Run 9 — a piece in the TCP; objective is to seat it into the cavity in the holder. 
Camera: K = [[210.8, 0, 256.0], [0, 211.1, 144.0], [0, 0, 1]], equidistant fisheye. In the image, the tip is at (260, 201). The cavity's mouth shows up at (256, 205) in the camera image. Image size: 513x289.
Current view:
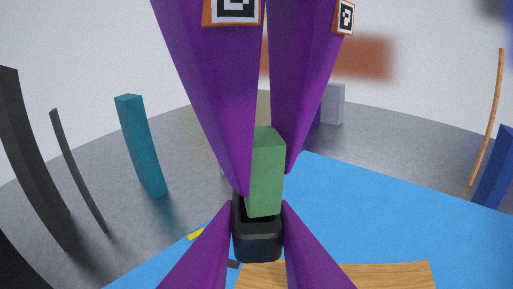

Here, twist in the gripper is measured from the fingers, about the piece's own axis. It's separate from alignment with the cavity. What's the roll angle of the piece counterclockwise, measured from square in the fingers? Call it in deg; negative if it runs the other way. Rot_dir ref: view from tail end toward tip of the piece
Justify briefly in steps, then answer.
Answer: Across its tip, its midline runs from (244, 203) to (275, 199)
Square in the fingers, that would run from (247, 207) to (271, 195)
So it's rolled about 29° clockwise
Answer: -29
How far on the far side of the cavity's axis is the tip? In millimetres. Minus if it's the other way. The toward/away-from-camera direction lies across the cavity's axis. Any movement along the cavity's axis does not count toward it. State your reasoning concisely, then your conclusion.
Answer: Tip at (260, 201), cavity at (256, 205)
Gap along the axis ≈ 1.8 mm
Pushed straight in, it lands at (260, 203)
Its miss has a component of 1.7 px to the far side
Scale that way ≈ 1.02 px/mm
Offset = 1.7 / 1.02 = 1.7 mm
Answer: 1.7
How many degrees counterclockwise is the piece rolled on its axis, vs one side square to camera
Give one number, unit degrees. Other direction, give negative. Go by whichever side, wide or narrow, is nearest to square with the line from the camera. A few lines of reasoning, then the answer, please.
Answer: Across its tip, its midline runs from (244, 203) to (275, 199)
Square to the camera, that would run from (244, 200) to (275, 201)
So it's rolled about 12° counterclockwise
Answer: 12
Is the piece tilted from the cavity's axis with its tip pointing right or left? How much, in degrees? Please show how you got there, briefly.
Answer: Tip at (260, 201)
30 mm back along its center line: (261, 161)
If it were straight, that would be at (261, 161)
The difference has a component of 0.0 px right
At about 1.75 px/mm, that's 0.0 / 1.75 = 0.0 mm
Its tail end leans asin(0.0 / 30) = 0° that way
Answer: 0 degrees
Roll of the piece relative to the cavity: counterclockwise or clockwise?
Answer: Counterclockwise
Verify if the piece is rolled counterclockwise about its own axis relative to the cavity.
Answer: Yes
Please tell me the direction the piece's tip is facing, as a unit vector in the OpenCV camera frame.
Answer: [0.00, 0.90, 0.43]
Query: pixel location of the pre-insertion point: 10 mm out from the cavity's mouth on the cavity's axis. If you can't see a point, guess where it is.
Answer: (256, 193)
